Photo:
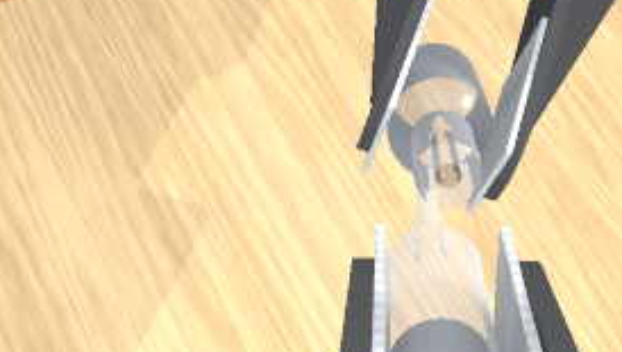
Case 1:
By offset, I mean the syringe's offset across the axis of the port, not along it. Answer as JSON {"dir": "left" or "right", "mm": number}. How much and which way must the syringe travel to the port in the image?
{"dir": "right", "mm": 3.7}

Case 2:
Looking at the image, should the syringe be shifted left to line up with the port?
No

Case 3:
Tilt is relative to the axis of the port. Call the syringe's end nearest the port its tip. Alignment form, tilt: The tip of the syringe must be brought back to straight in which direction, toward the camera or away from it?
The tip must be brought back 4.5° away from the camera.

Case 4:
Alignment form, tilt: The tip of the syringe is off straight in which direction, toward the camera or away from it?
The tip is off straight by 4.5° toward the camera.
